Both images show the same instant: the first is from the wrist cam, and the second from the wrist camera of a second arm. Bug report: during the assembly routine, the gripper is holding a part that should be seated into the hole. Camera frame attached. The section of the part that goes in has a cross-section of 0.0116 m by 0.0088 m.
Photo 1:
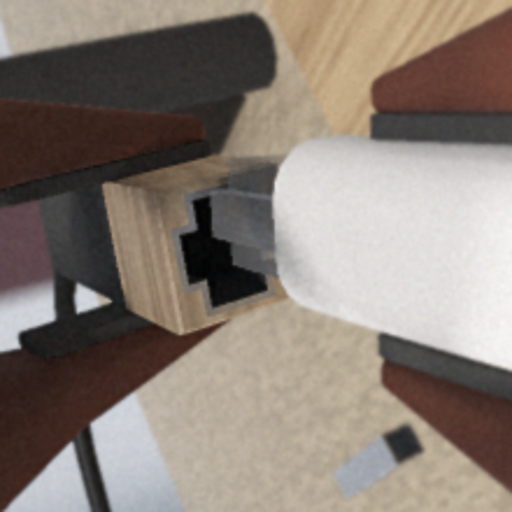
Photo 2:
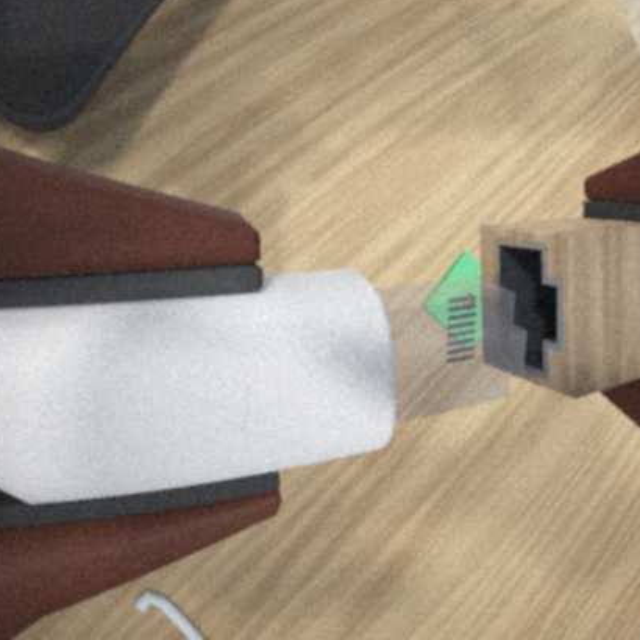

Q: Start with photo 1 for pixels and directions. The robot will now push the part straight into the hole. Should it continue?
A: Not yet. Roll the part 8° anticlockwise, as seen from its tail end. Shift the part 5 mm toward the bottom of the picture and 1 mm toward the viewer. Then slide it straight in.
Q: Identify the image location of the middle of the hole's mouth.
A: [230, 246]
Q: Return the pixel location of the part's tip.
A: [255, 208]
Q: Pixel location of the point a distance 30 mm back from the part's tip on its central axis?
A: [434, 239]
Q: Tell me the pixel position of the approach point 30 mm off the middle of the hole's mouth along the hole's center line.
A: [402, 290]
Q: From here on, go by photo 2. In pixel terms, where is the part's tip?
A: [495, 335]
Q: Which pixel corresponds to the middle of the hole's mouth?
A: [520, 306]
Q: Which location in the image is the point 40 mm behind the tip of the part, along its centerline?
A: [98, 391]
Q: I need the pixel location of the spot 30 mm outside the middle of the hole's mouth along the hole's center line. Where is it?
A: [222, 346]
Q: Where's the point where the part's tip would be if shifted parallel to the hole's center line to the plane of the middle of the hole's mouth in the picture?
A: [503, 334]
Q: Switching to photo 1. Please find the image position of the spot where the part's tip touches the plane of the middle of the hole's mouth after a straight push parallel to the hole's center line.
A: [250, 208]
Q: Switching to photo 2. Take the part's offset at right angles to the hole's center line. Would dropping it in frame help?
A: No
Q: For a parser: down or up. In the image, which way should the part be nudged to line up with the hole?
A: up
